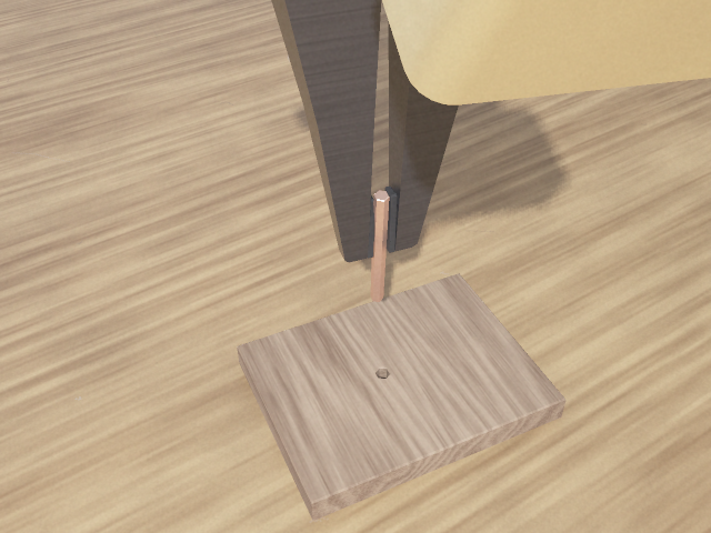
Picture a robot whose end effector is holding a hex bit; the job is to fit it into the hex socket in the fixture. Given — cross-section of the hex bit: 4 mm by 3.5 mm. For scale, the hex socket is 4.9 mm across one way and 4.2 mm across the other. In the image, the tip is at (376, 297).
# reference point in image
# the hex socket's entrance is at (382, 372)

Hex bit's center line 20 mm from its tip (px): (378, 259)
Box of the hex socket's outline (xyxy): [375, 367, 389, 377]
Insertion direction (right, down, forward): [0.00, 0.75, 0.66]
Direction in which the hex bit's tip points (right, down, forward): [-0.01, 0.57, 0.82]

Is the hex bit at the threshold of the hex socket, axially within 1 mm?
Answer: No
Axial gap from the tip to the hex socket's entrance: 36.0 mm
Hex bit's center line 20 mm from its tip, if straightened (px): (378, 247)
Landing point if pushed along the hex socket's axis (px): (375, 374)

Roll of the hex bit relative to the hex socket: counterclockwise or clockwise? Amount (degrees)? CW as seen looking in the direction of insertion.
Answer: Can't tell exactly from this view: somewhere between 26° clockwise and 3° counterclockwise. A closer look or another angle would help.

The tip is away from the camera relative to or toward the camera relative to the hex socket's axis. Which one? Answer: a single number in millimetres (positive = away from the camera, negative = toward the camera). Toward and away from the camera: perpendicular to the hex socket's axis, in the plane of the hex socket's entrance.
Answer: -1.1

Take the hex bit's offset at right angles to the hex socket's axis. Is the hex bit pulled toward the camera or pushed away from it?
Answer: pulled

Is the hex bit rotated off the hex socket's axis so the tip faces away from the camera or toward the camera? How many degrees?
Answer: 14° away

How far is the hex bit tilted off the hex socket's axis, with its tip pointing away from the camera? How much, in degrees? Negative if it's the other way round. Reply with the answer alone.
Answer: +14
